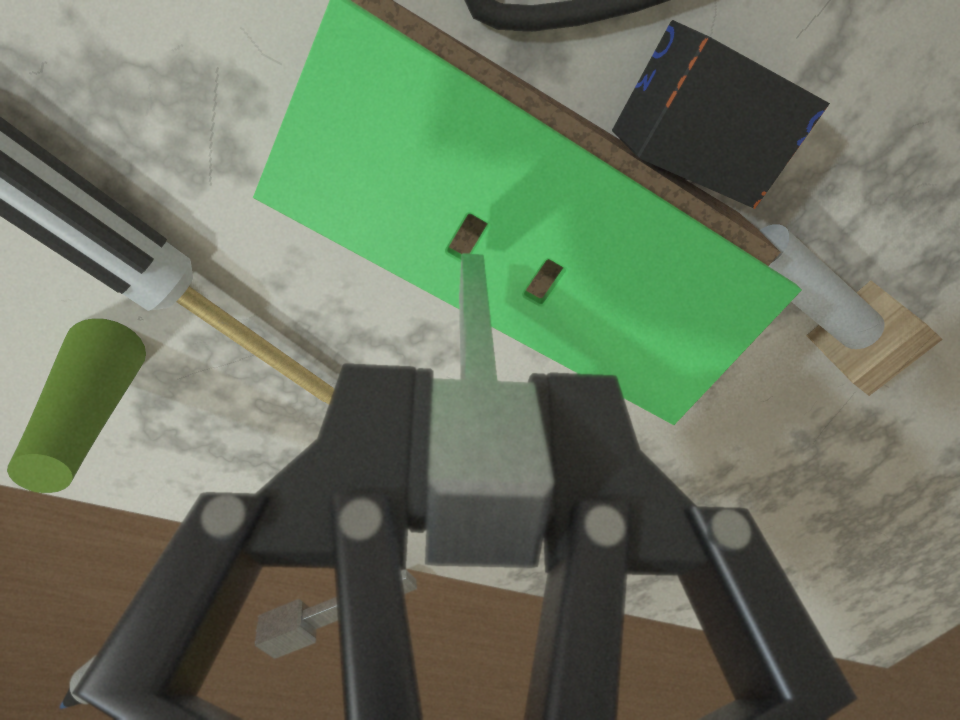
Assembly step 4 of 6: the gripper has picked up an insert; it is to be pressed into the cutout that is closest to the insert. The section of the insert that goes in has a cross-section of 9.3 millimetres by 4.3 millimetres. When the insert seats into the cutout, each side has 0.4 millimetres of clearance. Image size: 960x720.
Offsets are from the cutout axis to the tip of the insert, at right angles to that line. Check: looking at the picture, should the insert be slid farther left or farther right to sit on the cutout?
Farther left
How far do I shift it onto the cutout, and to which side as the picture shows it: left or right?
2.1 mm to the left
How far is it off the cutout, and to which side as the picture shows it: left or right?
2.1 mm to the right
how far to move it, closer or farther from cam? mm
closer, 3.0 mm
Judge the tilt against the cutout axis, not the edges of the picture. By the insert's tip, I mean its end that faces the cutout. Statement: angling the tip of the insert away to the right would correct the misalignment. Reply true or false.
true
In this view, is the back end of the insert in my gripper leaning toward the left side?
No
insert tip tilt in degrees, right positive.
-5
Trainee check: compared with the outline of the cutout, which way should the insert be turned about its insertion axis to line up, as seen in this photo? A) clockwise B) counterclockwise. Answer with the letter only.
A
